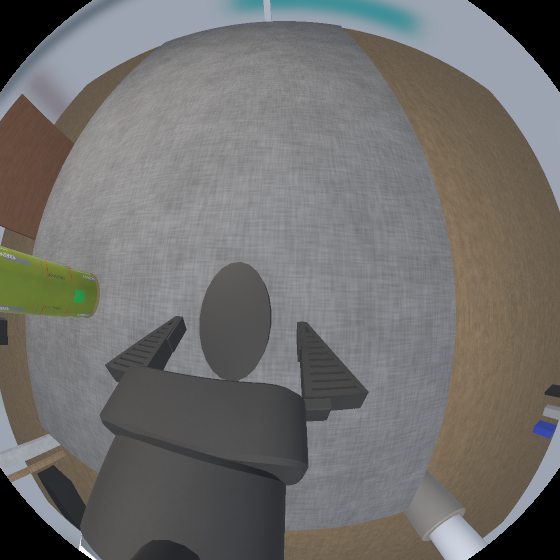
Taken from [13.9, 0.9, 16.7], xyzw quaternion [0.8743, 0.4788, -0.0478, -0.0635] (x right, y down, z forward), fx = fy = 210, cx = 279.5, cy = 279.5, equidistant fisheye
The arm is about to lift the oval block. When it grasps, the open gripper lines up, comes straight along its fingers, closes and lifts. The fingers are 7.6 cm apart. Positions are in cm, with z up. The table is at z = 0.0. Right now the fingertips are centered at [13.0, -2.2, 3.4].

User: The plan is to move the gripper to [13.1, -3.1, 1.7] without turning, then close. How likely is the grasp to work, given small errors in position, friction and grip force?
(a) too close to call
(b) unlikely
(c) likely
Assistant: a
